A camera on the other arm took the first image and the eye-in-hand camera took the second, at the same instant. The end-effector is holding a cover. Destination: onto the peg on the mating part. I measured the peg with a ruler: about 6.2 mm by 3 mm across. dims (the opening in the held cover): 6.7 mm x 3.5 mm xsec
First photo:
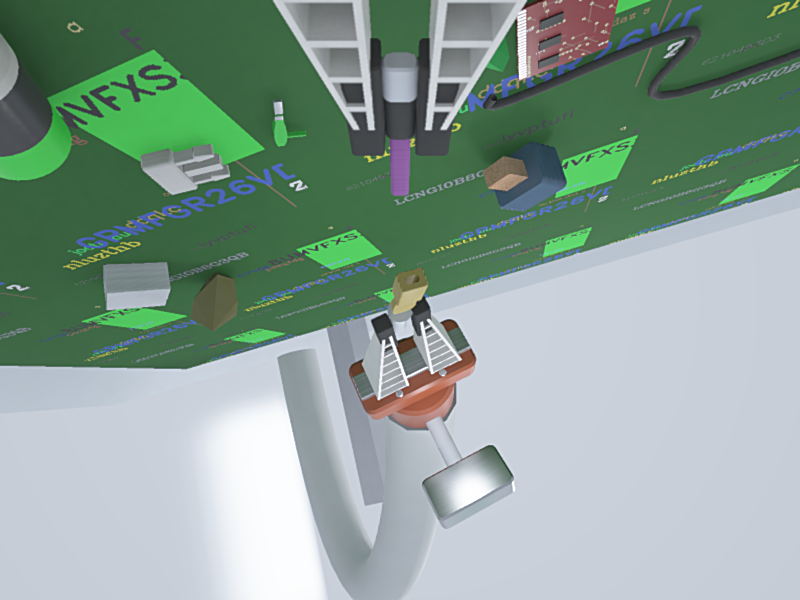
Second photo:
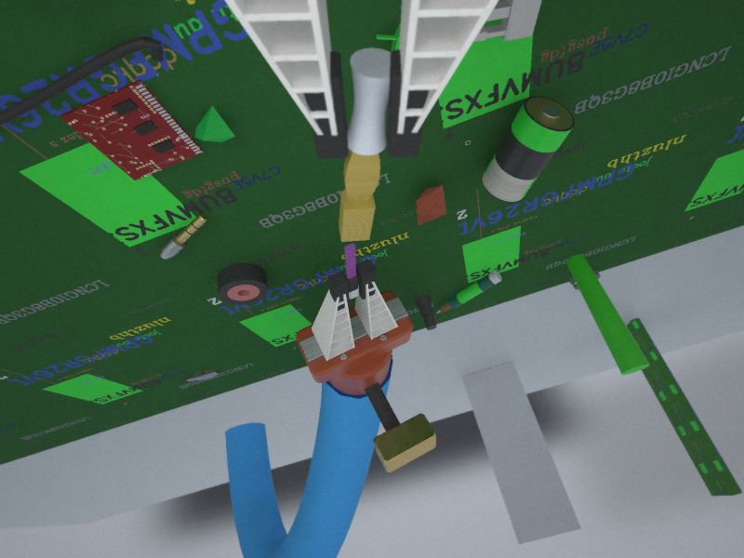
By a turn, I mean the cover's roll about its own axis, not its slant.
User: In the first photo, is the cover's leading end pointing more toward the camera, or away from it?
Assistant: Toward
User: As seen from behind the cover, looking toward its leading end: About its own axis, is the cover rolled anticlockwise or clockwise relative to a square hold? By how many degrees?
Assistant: Anticlockwise, 8°
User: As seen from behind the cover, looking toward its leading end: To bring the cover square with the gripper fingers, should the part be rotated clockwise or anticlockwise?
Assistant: Clockwise
